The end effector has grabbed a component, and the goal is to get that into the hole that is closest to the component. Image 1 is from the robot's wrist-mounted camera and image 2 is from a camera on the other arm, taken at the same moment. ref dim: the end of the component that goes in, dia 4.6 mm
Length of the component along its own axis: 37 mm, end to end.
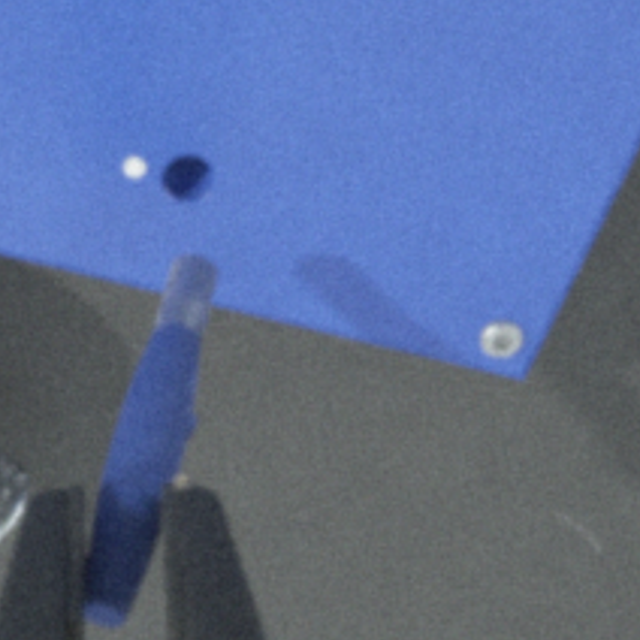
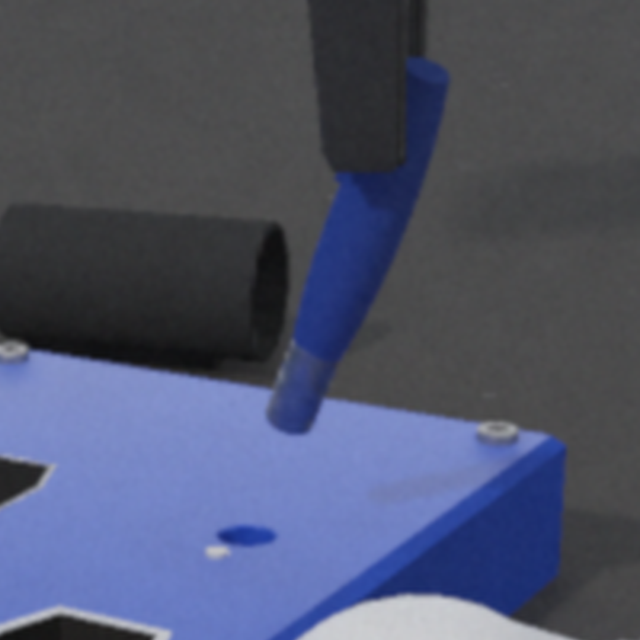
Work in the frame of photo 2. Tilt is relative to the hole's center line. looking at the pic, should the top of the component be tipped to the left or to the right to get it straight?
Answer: left
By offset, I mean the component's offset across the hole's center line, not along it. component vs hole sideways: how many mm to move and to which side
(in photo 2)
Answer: 3.6 mm, left
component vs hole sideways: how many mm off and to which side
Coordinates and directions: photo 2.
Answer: 3.6 mm, right
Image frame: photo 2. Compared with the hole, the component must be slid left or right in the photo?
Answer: Left
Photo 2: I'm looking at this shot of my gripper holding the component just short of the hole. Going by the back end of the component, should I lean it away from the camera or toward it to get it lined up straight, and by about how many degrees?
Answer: Away from the camera, 19°
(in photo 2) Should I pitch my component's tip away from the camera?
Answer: No.
